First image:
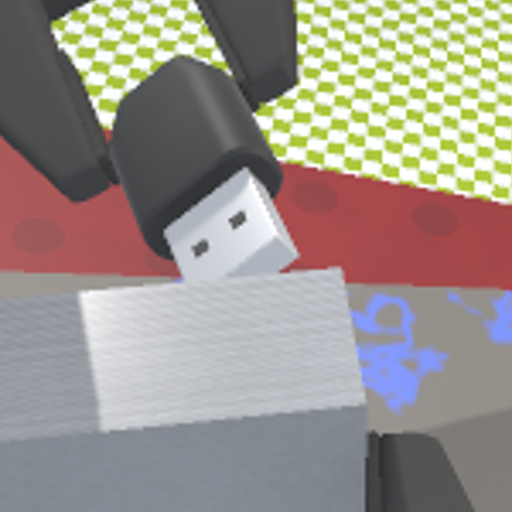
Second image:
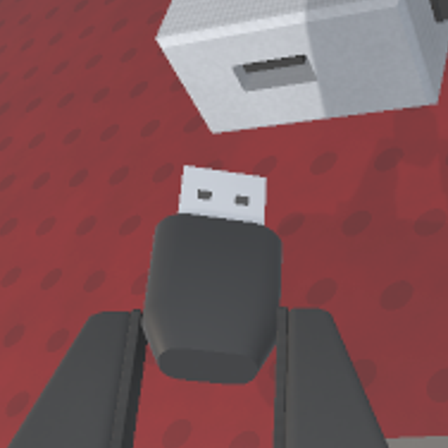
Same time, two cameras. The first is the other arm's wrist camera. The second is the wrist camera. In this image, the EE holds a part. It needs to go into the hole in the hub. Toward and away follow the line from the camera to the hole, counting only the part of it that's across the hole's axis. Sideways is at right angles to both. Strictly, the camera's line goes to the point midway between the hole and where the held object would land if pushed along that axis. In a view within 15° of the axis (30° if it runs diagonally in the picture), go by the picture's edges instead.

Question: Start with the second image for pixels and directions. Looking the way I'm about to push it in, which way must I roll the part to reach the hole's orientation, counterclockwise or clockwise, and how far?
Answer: Counterclockwise, 31°.

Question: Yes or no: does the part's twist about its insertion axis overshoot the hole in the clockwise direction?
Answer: Yes

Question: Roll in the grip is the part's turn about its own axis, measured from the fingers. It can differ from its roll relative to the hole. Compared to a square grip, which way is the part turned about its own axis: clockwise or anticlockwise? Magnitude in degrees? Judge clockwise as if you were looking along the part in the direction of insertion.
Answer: 12° clockwise

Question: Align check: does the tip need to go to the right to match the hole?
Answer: Yes

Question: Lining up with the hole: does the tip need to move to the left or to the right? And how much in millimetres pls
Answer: 2 mm right

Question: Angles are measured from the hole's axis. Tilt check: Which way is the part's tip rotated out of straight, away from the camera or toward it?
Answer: The tip is rotated 9° away from the camera.

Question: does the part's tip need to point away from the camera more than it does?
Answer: no

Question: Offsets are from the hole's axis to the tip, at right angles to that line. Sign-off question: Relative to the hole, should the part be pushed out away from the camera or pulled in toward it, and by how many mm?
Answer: In toward the camera, 10 mm

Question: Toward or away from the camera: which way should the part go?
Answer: Toward the camera

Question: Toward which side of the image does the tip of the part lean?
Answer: Left

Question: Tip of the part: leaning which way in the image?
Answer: Left

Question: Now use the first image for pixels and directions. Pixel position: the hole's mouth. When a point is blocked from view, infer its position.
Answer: (177, 339)

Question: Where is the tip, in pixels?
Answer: (246, 279)

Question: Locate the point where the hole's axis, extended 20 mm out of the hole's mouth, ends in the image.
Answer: (168, 204)

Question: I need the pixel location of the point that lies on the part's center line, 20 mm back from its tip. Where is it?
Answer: (194, 165)

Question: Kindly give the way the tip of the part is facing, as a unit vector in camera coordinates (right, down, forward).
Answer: [0.36, 0.78, -0.52]

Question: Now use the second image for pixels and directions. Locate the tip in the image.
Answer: (224, 182)

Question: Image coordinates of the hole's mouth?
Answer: (274, 73)

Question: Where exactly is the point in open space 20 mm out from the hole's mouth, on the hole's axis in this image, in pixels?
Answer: (240, 174)

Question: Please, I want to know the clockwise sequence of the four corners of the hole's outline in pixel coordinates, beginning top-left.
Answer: (230, 66), (306, 54), (318, 81), (244, 92)

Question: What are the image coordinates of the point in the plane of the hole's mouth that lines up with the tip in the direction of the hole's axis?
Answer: (248, 113)

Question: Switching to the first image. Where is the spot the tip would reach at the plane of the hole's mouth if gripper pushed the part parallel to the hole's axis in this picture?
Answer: (258, 376)

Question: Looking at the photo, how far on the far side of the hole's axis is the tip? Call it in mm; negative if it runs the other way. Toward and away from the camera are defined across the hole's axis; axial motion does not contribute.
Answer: 6

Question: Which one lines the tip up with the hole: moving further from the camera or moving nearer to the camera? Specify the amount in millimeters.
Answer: 6 mm nearer

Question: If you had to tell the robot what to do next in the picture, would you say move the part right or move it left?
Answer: I'd say move it left.

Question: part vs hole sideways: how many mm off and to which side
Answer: 8 mm, right
